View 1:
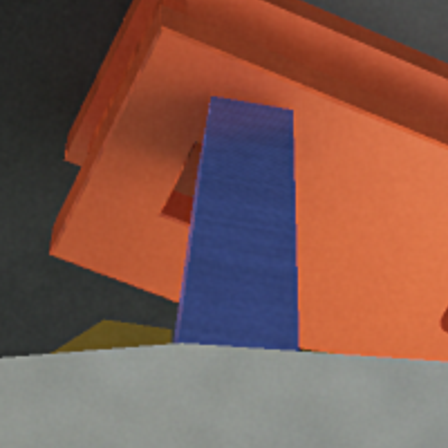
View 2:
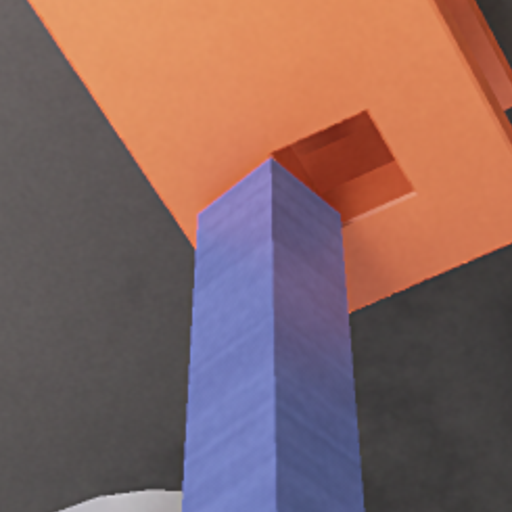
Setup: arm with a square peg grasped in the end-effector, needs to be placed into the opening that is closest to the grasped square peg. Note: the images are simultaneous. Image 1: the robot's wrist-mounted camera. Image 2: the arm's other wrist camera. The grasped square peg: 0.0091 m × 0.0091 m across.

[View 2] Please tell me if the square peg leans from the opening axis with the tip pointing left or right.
left
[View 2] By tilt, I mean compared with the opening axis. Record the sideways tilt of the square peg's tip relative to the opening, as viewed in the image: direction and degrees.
Left, 2°
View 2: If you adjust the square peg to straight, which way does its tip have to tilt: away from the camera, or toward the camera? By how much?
Away from the camera, 5 degrees
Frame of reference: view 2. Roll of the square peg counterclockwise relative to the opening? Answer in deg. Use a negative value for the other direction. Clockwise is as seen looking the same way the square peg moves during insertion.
16
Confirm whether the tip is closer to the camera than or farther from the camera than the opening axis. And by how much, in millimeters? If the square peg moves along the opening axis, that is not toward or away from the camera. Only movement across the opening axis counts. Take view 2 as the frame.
farther, 3.8 mm
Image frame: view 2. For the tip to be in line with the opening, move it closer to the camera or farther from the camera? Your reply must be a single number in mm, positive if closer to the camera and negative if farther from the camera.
3.8
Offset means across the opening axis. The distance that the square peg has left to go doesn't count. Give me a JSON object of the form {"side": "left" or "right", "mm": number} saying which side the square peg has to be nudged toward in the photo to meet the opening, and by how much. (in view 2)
{"side": "right", "mm": 6.7}
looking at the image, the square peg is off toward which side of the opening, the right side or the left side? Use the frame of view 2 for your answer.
the left side
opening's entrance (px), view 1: (217, 194)
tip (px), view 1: (245, 140)
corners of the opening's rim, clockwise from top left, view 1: (196, 144), (273, 175), (237, 243), (160, 214)
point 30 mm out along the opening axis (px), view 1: (229, 359)
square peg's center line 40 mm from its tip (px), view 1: (232, 343)
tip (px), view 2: (269, 214)
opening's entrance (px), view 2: (343, 174)
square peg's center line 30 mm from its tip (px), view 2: (272, 481)
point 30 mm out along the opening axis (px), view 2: (352, 404)
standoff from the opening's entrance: 0.7 mm
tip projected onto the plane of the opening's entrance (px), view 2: (269, 209)
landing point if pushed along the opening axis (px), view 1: (244, 137)
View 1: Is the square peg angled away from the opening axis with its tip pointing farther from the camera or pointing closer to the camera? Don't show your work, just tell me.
farther
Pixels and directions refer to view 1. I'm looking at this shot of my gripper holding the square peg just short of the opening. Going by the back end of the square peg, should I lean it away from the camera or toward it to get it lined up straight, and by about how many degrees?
Away from the camera, 4°
